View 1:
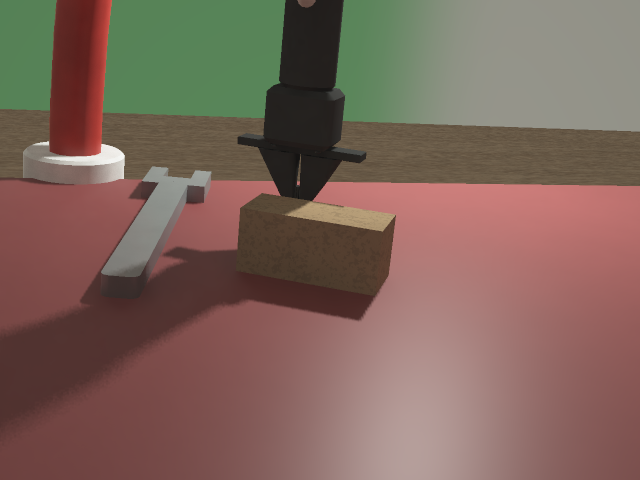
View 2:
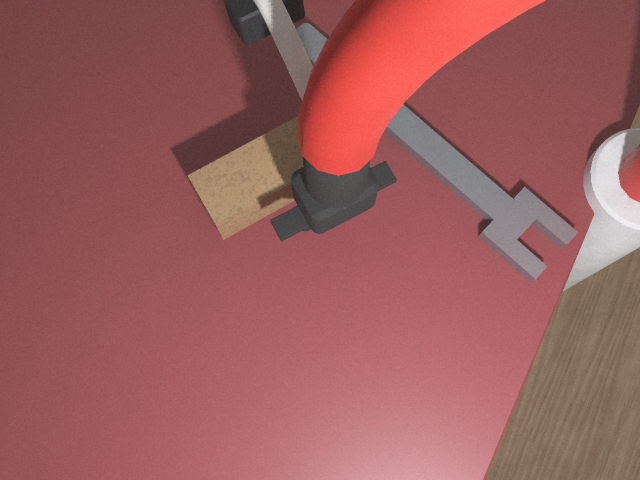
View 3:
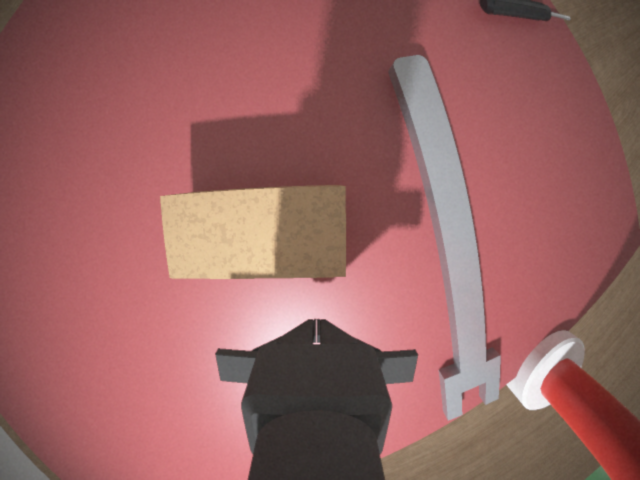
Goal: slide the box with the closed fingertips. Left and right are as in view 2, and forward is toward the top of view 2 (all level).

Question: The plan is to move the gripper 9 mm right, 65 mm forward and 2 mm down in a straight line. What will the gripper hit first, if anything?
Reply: The box
